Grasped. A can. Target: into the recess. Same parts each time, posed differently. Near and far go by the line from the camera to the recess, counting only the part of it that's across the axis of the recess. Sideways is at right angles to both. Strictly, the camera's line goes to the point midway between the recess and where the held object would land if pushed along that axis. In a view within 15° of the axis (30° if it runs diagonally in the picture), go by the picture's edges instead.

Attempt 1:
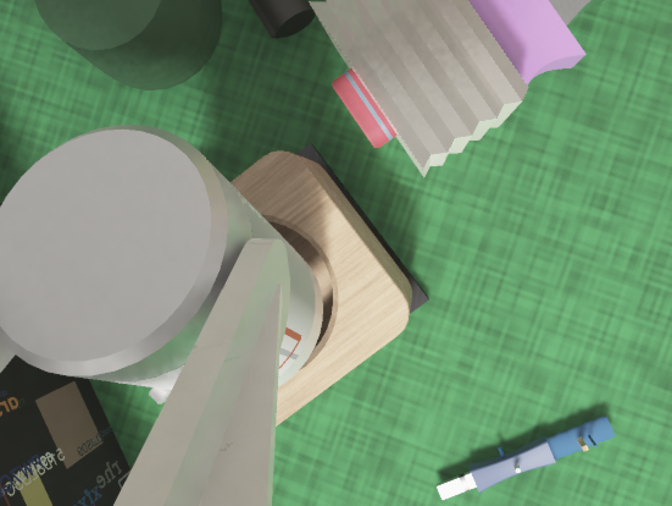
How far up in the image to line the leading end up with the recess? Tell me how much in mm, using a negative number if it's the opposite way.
3

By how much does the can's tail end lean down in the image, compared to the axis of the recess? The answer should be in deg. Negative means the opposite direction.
-20
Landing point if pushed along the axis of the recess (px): x=255, y=311

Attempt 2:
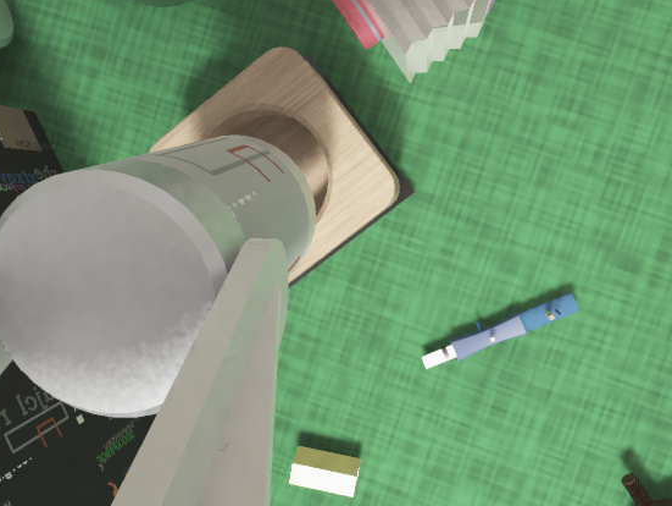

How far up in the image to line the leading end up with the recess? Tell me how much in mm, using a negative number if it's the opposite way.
10

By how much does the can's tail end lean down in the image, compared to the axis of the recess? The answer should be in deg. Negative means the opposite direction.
9

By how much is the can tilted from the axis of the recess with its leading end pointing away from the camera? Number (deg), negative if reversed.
-1

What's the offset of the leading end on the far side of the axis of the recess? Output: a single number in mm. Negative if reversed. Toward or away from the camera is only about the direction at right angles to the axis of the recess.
-2
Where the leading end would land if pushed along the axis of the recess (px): x=268, y=208

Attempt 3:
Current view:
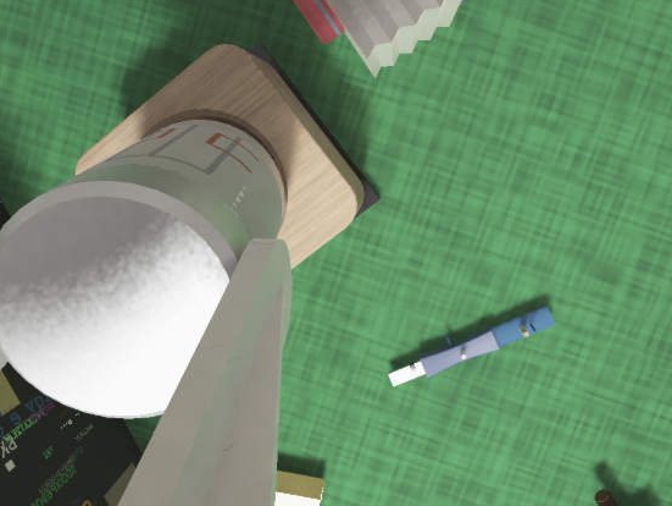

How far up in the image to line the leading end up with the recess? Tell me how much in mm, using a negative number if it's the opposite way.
1

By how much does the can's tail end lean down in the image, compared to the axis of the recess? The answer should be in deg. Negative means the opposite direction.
11

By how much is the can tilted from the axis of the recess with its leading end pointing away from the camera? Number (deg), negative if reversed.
3

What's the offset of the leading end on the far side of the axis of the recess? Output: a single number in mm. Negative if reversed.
-3
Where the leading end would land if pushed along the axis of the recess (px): x=215, y=194

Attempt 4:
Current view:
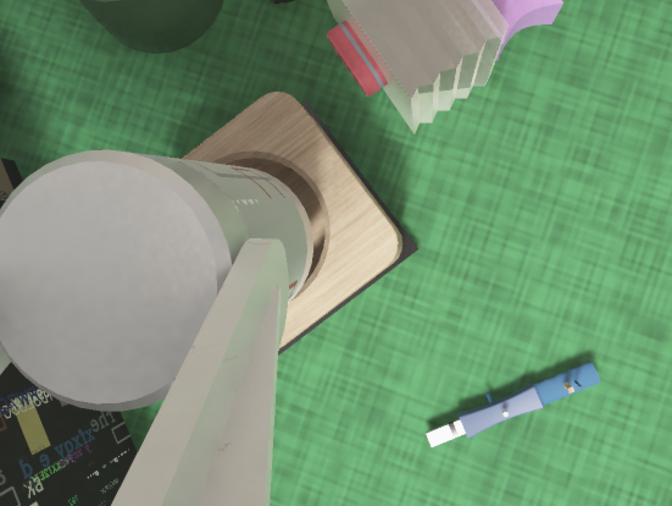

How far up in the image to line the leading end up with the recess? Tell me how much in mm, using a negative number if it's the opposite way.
4

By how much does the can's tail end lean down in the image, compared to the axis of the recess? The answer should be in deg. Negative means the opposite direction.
5
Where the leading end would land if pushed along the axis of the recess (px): x=249, y=244

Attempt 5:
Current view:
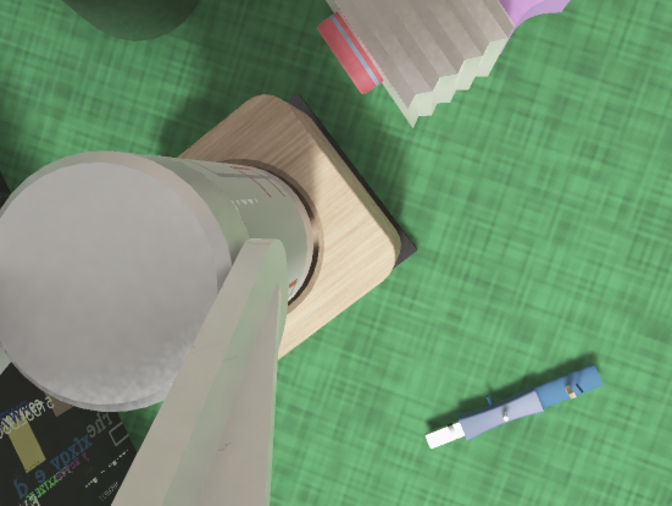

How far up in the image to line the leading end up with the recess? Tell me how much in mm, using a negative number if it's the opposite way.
-1

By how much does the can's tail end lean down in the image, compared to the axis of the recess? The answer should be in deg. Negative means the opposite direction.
0

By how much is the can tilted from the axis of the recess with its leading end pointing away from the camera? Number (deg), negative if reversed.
0

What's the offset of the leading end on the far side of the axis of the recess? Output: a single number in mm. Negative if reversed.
0
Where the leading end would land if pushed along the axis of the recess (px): x=241, y=241

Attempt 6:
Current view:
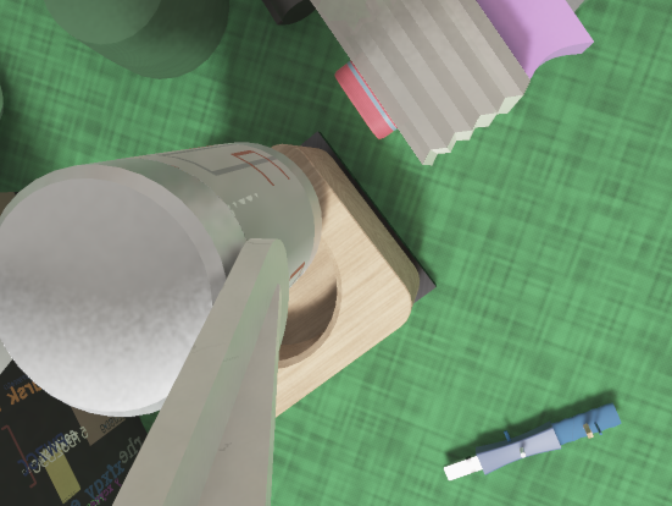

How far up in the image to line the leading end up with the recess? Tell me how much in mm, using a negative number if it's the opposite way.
-20

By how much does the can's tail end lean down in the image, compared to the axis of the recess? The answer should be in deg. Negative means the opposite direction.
5
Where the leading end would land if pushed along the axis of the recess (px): x=255, y=217

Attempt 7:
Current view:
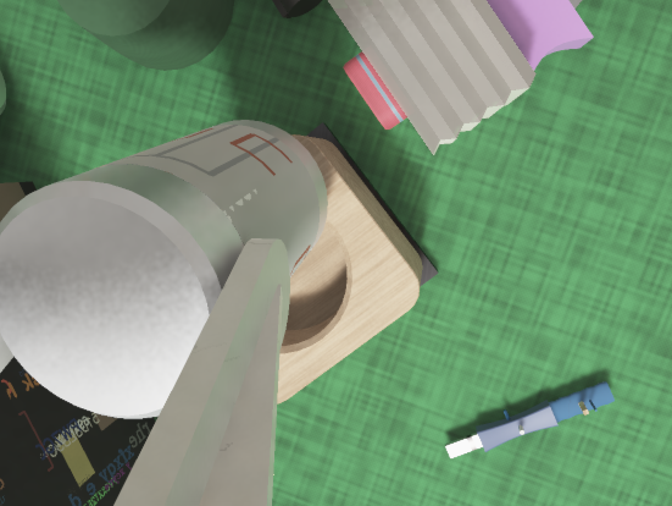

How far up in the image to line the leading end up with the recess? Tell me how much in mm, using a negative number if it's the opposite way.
-23

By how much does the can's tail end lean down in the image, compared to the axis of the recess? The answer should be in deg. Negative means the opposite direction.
9

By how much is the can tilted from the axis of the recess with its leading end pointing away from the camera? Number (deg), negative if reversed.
-8
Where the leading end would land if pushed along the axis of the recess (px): x=266, y=194

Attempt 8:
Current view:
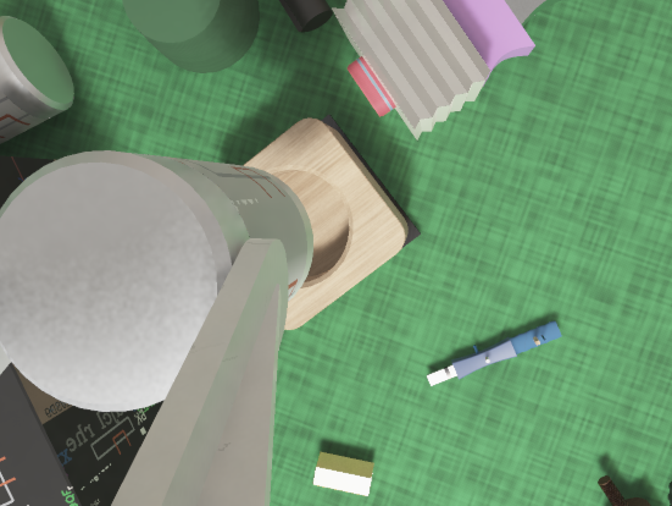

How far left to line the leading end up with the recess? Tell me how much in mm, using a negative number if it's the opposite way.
0

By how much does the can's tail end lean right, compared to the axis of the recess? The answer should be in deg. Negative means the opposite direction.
0

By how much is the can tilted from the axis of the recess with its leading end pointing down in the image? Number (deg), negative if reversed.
0

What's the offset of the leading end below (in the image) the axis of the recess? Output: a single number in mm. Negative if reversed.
0
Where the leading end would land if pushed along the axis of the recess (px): x=291, y=227
